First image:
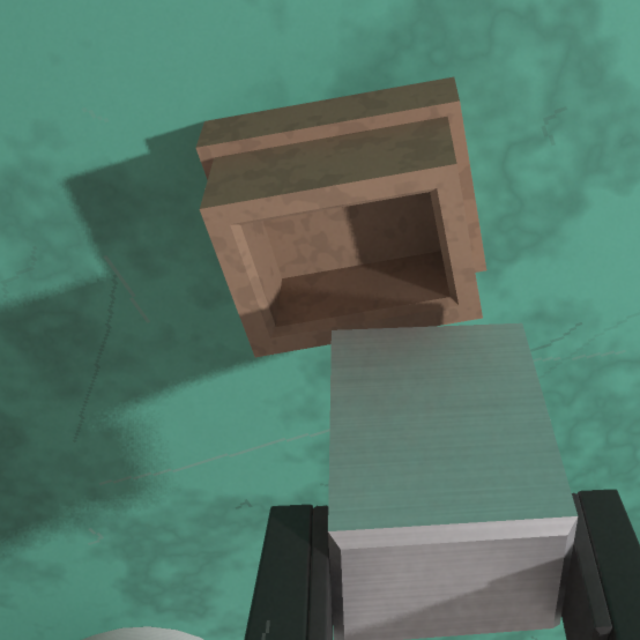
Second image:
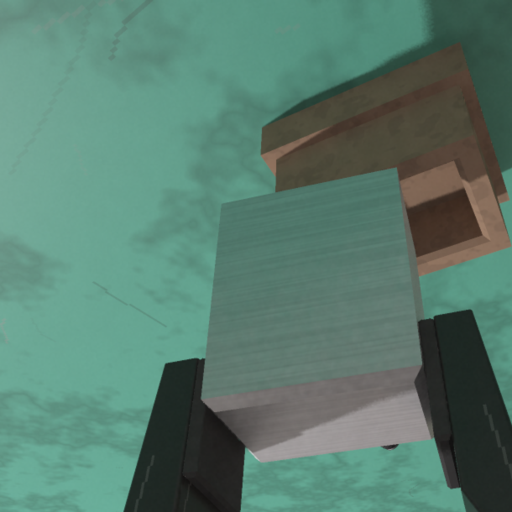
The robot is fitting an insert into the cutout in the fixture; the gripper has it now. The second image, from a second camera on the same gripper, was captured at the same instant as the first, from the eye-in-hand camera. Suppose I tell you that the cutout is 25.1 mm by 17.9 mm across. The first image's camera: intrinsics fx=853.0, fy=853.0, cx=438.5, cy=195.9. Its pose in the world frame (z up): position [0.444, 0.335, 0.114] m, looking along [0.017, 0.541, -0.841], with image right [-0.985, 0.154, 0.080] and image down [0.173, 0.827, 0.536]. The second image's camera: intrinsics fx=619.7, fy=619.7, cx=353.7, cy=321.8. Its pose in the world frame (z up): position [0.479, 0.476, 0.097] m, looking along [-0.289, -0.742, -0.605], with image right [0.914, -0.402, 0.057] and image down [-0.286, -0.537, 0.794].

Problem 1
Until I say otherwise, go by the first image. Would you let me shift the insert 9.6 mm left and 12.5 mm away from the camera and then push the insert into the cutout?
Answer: No. That move goes the wrong way. Swing the insert's rear end 2 degrees away from the camera, pivoting on its leading end. Twist it 11 degrees counterclockwise, as seen from its rear end. Move the insert 9.6 mm left and 12.5 mm toward the camera. Then guide it straight in.
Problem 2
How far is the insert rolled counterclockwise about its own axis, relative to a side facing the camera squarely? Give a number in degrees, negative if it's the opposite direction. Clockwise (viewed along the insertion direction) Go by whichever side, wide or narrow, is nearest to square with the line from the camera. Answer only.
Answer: -7
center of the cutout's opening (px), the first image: x=349, y=266
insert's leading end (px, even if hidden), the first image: x=425, y=372
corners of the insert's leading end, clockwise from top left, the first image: x=341, y=331, x=511, y=324, x=503, y=409, x=344, y=417
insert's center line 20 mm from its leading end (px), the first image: x=440, y=489
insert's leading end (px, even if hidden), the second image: x=323, y=223
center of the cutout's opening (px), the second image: x=398, y=229
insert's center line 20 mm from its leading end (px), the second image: x=326, y=334
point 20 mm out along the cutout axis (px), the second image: x=412, y=323
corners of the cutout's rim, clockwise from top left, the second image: x=308, y=219, x=454, y=164, x=483, y=239, x=352, y=283
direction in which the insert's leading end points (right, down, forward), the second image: [-0.05, -0.82, 0.57]
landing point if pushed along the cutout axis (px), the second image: x=322, y=188
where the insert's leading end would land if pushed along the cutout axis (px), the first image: x=421, y=333
